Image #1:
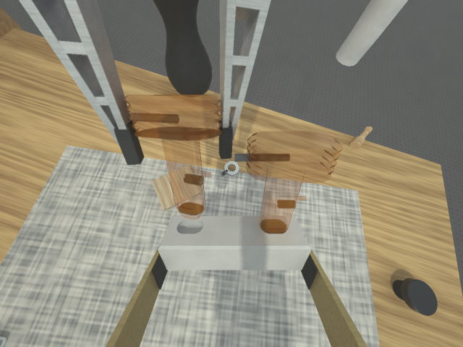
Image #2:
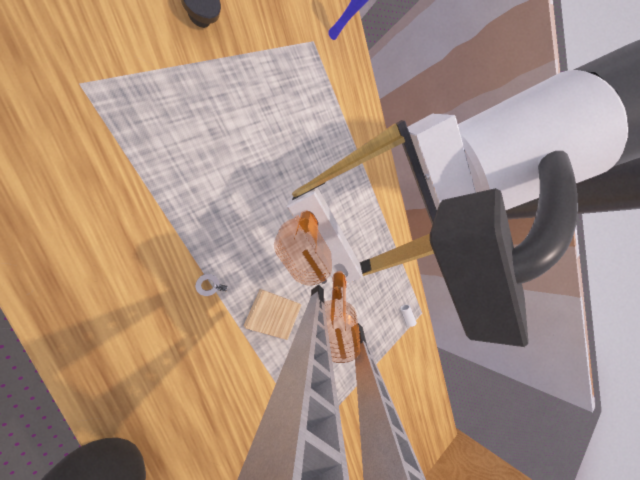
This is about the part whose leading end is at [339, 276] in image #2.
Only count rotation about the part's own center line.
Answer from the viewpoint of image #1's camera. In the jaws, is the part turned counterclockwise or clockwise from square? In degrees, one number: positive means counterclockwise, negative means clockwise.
-31

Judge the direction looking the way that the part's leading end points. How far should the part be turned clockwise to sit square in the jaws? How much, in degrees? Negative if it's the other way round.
-31

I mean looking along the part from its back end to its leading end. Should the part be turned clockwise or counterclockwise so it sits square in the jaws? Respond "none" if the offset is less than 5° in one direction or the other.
counterclockwise

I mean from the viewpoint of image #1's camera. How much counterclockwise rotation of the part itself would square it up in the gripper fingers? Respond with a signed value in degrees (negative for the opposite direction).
31
